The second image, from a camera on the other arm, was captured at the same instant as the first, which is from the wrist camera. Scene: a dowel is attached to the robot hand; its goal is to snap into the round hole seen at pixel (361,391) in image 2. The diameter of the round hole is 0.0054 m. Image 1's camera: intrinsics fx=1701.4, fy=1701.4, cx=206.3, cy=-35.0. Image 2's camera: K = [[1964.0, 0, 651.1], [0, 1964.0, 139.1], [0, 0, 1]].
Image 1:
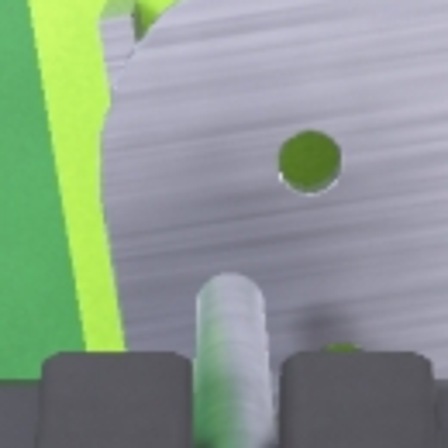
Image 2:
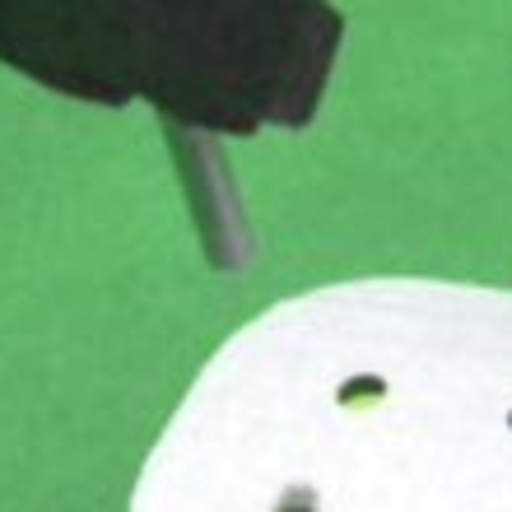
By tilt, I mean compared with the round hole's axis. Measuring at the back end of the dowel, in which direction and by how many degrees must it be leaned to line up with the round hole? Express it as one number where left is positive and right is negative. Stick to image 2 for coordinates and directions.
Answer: -3.1°
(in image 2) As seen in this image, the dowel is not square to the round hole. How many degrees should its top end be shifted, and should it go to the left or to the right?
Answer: 3.1 degrees, to the right
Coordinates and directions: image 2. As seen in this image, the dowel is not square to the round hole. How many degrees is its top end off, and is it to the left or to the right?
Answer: 3.1 degrees, to the left
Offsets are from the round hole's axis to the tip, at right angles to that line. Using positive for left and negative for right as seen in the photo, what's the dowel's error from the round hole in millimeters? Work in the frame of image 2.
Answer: +9 mm
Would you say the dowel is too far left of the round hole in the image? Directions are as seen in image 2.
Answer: Yes
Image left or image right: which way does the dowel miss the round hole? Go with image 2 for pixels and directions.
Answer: Image left
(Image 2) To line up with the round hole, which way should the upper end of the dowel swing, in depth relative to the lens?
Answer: Away from the lens
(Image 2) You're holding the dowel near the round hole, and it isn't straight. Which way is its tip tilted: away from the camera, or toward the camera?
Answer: away
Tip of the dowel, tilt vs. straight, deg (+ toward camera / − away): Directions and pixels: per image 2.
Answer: -3.1°
